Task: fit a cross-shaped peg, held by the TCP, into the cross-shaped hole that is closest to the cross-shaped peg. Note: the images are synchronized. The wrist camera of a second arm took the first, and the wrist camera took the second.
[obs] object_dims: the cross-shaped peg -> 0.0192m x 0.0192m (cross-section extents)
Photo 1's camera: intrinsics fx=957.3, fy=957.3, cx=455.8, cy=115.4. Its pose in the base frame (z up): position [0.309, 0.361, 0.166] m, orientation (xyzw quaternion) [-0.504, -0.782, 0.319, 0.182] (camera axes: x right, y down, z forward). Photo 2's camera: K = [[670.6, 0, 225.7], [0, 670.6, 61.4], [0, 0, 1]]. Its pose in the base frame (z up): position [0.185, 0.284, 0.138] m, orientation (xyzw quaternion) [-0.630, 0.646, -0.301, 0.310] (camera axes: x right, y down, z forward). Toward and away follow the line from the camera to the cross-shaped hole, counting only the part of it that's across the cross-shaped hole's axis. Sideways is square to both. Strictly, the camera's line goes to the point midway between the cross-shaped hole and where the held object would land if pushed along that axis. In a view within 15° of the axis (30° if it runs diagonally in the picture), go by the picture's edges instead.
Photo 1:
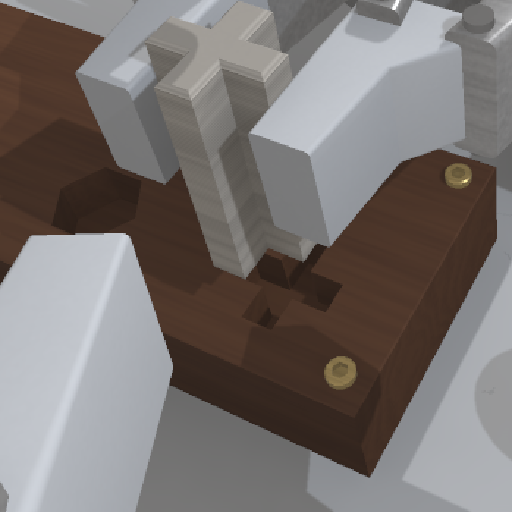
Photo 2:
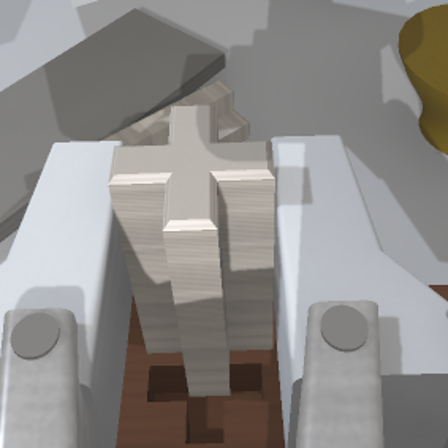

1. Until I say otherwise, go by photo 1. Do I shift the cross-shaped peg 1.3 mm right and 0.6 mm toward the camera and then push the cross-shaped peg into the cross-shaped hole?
Yes. It's already straight, so go ahead.
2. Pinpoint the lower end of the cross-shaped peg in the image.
[263, 231]
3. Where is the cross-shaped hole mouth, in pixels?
[286, 279]
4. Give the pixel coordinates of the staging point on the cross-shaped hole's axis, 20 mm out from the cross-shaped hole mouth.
[265, 209]
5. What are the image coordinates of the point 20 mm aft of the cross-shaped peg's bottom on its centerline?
[242, 151]
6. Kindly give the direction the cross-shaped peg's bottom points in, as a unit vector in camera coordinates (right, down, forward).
[0.01, 0.69, 0.72]
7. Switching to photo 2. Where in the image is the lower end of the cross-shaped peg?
[210, 335]
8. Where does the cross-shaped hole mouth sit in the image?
[205, 382]
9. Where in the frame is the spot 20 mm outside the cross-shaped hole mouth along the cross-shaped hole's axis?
[200, 318]
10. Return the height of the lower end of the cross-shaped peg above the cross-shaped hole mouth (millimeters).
14.1
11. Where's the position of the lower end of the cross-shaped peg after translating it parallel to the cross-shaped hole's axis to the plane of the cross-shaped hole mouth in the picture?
[213, 378]
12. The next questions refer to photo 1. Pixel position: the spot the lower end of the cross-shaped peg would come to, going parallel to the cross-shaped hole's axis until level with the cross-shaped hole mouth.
[278, 278]
